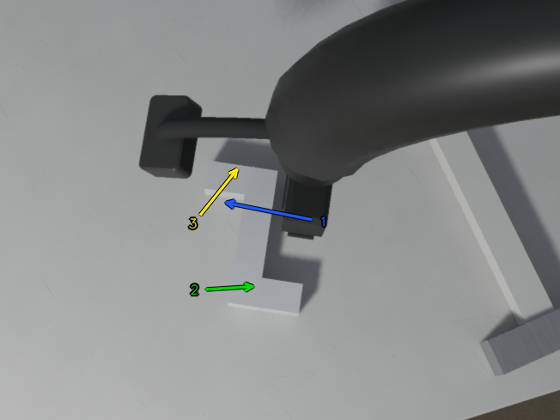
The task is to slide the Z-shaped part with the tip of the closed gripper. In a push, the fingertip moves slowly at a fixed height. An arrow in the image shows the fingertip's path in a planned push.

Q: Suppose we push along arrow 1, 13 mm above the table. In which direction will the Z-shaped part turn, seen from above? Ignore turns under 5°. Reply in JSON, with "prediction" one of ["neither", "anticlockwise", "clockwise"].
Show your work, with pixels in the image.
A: The push goes from (311, 219) to (226, 202).
In the image, it goes mostly left.
The center of mass is at (252, 238).
The push's line passes above the center of mass.
Pushing left, above the center of mass, turns it counterclockwise.
Answer: {"prediction": "anticlockwise"}
